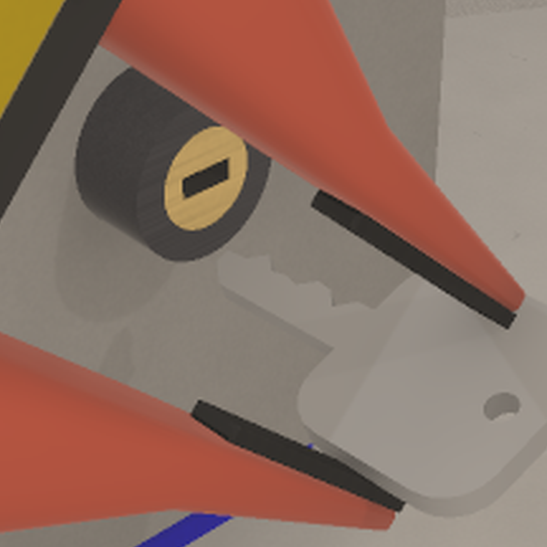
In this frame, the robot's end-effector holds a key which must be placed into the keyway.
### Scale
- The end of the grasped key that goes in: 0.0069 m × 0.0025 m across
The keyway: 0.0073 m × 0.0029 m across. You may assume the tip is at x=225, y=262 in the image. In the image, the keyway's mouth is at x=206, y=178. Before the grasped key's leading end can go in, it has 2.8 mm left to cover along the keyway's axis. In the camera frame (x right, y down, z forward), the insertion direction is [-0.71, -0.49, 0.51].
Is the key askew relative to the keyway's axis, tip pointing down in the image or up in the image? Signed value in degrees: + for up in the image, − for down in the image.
-2
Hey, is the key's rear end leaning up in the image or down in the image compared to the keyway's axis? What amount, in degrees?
up, 2°
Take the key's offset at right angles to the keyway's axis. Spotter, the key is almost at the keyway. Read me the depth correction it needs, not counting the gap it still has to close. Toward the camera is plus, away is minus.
+7 mm
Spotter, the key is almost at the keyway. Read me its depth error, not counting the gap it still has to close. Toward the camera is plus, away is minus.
-7 mm
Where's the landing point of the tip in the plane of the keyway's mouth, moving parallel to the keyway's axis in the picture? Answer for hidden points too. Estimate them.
x=209, y=253
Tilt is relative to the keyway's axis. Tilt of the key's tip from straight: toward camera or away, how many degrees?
Away, 2°
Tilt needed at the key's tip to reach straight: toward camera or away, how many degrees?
Toward, 2°
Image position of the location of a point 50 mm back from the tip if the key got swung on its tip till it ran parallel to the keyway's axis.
x=539, y=454
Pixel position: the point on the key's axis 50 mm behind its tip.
x=541, y=437
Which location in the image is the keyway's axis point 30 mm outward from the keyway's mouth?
x=389, y=284
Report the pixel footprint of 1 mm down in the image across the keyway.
8.6
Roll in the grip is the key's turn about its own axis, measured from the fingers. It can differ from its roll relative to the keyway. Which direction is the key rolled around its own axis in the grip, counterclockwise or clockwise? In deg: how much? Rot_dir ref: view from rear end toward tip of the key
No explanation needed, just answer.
clockwise, 27°
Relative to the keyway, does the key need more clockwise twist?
Yes.
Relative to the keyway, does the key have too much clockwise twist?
No.
